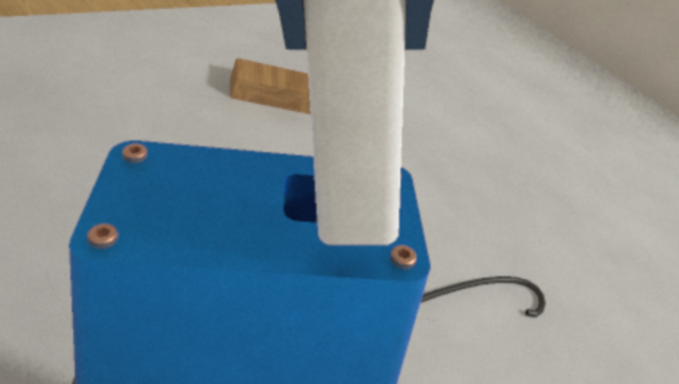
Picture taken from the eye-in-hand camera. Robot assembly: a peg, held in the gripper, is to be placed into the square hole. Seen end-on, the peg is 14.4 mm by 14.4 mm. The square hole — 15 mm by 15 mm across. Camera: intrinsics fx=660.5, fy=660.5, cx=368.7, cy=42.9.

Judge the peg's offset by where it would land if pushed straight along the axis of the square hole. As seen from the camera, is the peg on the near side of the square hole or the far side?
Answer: near
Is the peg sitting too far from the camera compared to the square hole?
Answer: No
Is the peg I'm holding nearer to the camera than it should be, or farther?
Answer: It's nearer than it should be.
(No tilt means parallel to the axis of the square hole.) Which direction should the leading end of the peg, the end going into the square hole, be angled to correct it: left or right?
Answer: left
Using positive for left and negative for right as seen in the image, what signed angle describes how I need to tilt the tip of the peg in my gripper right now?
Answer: 9.0°
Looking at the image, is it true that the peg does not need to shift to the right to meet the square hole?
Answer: Yes
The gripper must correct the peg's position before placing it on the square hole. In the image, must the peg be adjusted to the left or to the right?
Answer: To the left
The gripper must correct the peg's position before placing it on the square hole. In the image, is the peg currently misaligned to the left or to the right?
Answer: To the right
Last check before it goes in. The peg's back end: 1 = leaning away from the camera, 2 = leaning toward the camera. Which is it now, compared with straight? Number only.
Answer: 2
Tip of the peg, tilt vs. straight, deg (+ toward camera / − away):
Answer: -7.7°
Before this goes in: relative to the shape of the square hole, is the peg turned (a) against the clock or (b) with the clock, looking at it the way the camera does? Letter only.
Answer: b
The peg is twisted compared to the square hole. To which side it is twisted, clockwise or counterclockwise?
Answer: Clockwise
